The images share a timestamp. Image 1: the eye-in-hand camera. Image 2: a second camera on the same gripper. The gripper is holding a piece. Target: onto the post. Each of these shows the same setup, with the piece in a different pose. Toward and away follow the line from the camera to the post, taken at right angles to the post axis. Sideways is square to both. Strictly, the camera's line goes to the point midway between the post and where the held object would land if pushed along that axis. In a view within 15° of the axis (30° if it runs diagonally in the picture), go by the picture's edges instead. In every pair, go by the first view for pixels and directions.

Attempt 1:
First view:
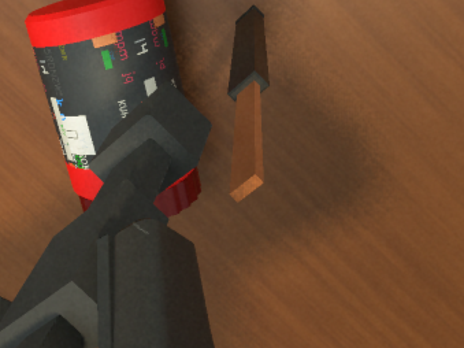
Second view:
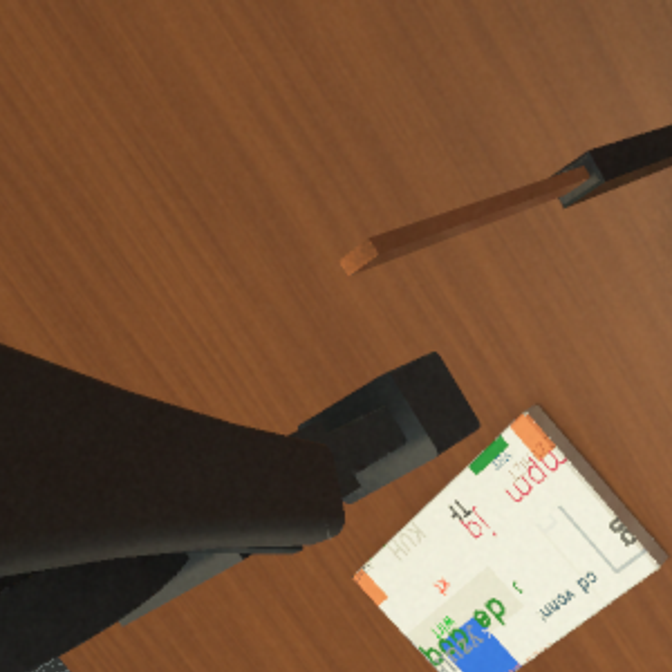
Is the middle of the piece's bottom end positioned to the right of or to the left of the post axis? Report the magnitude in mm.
16.5 mm left
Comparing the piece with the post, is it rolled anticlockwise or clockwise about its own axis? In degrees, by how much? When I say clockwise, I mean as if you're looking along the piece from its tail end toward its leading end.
0.1 degrees clockwise
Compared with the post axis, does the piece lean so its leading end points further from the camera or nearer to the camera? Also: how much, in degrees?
8.5 degrees nearer
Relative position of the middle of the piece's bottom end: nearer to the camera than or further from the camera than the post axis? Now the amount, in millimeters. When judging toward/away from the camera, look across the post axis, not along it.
11.8 mm nearer
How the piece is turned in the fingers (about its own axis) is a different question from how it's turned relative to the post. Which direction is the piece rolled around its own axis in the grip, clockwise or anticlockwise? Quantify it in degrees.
6.2 degrees anticlockwise
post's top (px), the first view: (246, 188)
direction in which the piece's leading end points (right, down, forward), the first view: [0.33, -0.46, 0.82]

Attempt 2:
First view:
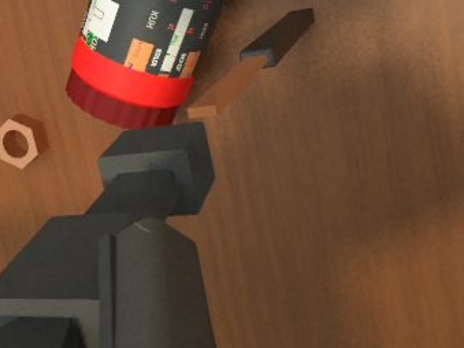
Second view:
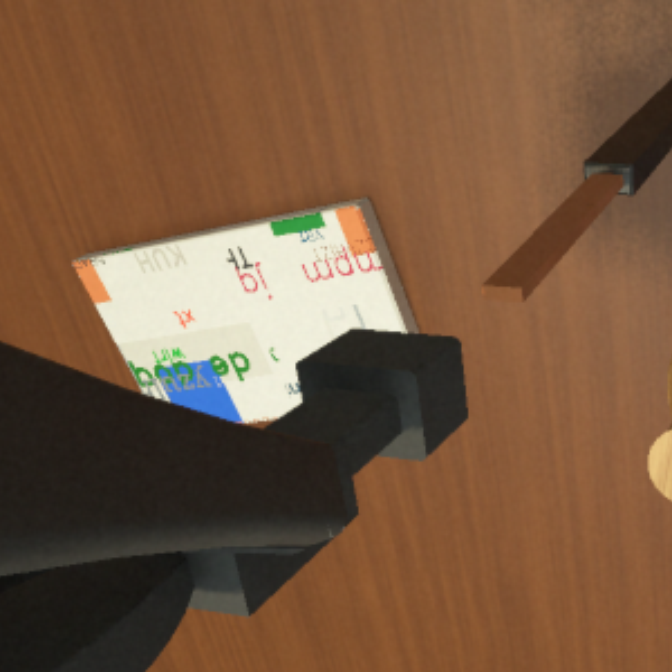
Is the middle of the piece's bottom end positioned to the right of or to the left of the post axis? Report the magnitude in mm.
1.9 mm right
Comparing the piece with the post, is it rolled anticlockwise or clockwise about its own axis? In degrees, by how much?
0.1 degrees anticlockwise
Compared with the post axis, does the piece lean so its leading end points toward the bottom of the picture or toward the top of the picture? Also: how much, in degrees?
4.1 degrees up
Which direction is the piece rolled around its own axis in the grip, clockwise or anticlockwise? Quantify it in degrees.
25.8 degrees clockwise
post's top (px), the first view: (201, 111)
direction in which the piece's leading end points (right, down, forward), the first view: [0.37, -0.35, 0.86]

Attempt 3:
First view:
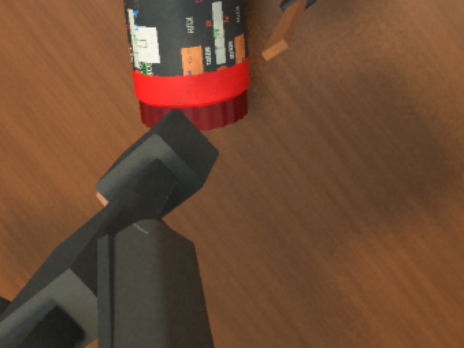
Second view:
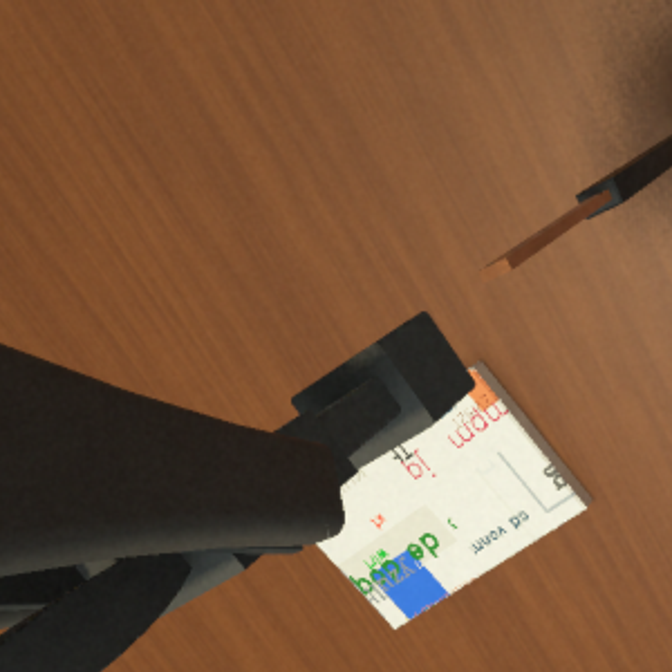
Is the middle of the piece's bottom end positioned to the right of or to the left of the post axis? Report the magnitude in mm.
7.5 mm left
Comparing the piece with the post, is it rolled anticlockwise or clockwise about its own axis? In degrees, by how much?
6.8 degrees anticlockwise
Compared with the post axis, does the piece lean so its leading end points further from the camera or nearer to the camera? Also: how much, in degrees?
0.0 degrees
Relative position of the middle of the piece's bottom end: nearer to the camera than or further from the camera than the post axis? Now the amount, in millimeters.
9.4 mm further
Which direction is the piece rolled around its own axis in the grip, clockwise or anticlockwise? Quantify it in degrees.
6.8 degrees anticlockwise
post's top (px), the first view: (274, 50)
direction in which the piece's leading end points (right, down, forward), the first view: [0.37, -0.35, 0.86]

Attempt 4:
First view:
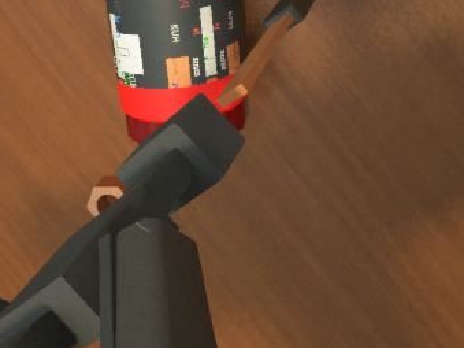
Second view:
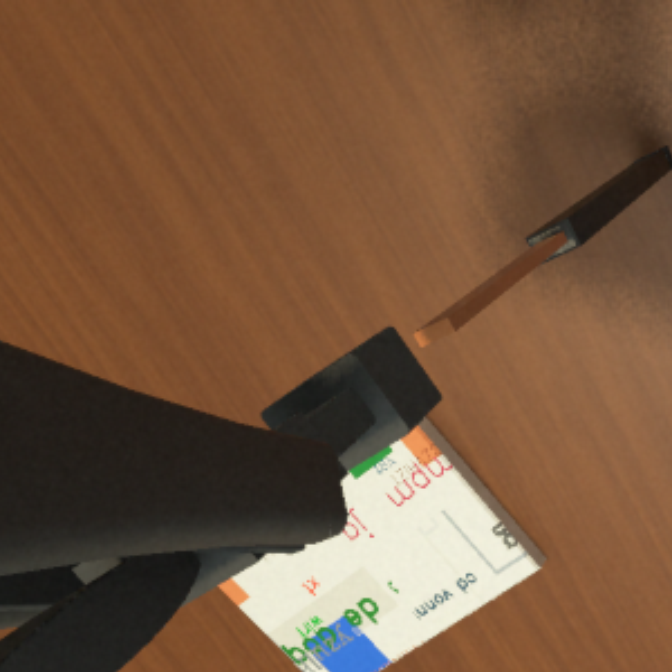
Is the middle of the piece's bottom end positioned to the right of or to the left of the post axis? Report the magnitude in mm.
1.2 mm left
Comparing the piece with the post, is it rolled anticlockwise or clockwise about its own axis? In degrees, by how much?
6.5 degrees anticlockwise
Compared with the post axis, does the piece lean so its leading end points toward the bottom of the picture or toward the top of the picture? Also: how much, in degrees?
2.5 degrees up
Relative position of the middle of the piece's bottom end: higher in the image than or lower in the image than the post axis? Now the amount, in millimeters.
0.2 mm higher
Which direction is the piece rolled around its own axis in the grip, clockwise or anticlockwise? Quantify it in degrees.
6.5 degrees anticlockwise
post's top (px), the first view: (231, 96)
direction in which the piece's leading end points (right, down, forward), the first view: [0.46, -0.41, 0.79]
